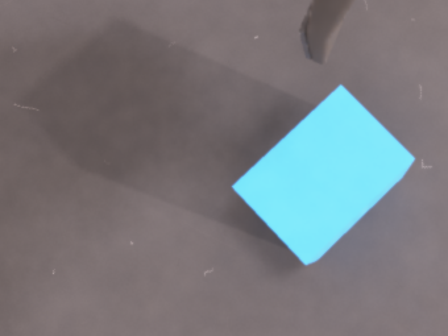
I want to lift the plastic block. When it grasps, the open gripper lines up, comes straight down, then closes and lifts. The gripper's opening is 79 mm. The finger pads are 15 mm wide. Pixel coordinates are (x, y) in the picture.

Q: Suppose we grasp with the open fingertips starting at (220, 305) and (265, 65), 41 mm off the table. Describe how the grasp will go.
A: It slips out as the fingers close.
